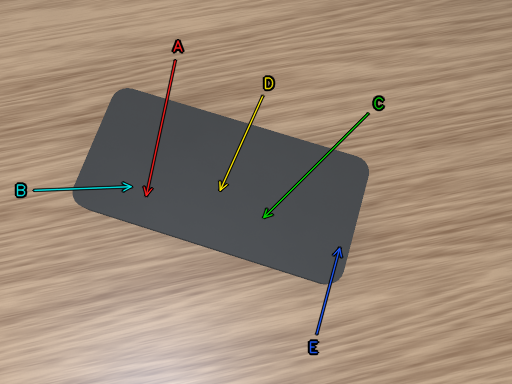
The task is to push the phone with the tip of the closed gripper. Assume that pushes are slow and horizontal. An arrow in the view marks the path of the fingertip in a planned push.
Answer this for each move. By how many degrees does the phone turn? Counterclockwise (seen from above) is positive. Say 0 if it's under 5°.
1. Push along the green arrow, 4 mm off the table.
-30
